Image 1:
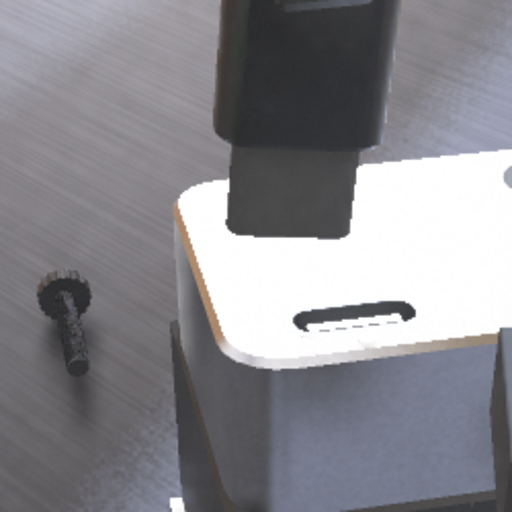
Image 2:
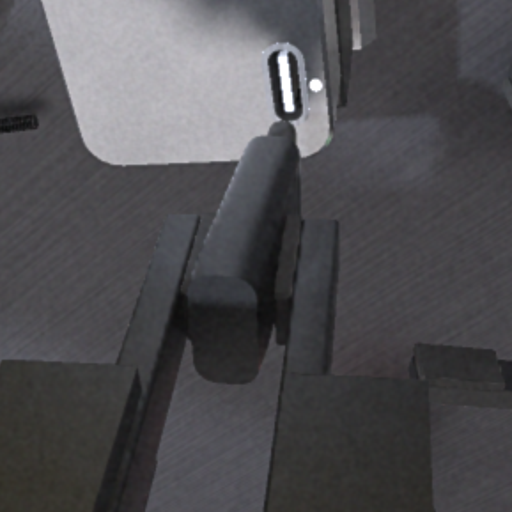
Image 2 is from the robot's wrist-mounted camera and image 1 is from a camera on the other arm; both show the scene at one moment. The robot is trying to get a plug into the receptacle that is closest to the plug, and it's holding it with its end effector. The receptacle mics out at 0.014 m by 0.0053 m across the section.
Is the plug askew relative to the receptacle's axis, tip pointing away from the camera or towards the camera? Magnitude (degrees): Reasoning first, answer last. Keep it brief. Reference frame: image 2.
Tip at [283, 156]
50 mm back along its center line: [224, 329]
If it were straight, that would be at [238, 364]
The difference has a component of 29.6 px towards the camera
At about 5.74 px/mm, that's 29.6 / 5.74 = 5.2 mm
Its rear end leans asin(5.2 / 50) = 6° that way, so its tip points away from the camera
Answer: away, 6°
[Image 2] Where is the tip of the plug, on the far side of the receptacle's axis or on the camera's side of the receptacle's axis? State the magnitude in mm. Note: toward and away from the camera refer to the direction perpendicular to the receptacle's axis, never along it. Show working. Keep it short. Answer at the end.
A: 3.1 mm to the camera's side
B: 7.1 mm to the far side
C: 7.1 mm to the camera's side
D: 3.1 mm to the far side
Image 2: tip at [283, 156], receptacle at [285, 86]
Image 1: tip at [287, 230], receptacle at [354, 316]
Let g be the gap along the axis, d the offset away from image 2's camera, and s the offset to the right in image 2
s ≈ 2.3 mm
In image 2 it looks 11.6 mm out along the axis: 0.46 g + 0.89 d - 0.01 s = 11.6
In image 1 it looks 9.1 mm out along the axis: 0.87 g + 0.03 d - 0.49 s = 9.1
Solving: g = 11.5 mm, d = 7.1 mm
Answer: B
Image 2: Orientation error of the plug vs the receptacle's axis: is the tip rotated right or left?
right
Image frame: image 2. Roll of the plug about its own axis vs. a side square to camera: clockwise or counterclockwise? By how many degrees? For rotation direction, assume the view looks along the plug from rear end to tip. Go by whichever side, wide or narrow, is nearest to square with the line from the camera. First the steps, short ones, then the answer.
Across its tip, its midline runs from [270, 155] to [296, 156]
Square to the camera, that would run from [270, 151] to [296, 160]
So it's rolled about 18° counterclockwise
Answer: counterclockwise, 18°
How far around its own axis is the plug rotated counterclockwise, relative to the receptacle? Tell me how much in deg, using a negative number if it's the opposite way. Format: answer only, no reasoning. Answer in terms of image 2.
-5
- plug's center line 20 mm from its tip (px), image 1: [305, 47]
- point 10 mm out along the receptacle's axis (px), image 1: [355, 235]
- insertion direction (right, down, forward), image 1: [0.03, 0.86, 0.51]
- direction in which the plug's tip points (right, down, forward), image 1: [-0.08, 0.88, 0.48]
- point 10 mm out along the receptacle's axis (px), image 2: [279, 113]
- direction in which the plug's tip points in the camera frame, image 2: [0.12, -0.50, 0.86]
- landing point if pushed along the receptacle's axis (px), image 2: [290, 123]
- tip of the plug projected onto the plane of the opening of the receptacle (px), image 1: [289, 324]
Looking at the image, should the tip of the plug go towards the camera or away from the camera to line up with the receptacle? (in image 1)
away
